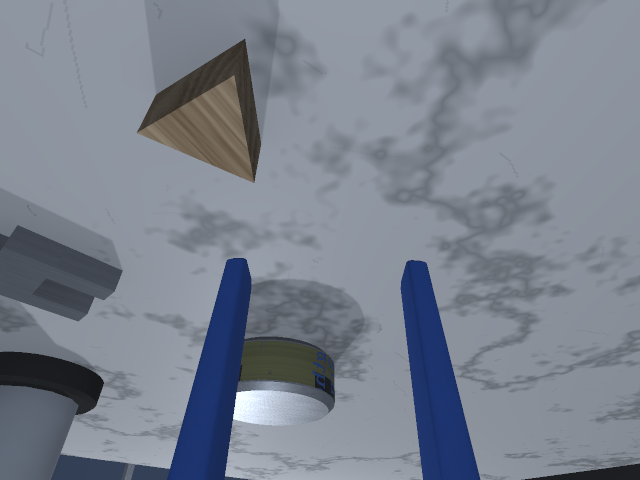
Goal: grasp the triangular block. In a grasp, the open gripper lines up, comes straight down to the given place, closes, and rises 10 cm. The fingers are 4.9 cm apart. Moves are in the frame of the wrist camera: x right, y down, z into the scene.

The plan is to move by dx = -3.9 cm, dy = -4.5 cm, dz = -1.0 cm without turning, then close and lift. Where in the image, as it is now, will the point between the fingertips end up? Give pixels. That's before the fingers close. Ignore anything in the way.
(193, 119)

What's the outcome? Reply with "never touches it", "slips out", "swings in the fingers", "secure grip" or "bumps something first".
secure grip

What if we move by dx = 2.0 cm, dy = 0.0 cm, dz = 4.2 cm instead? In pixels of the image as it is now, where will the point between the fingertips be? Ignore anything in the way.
(371, 263)

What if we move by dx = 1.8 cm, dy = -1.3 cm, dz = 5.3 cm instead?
(363, 232)
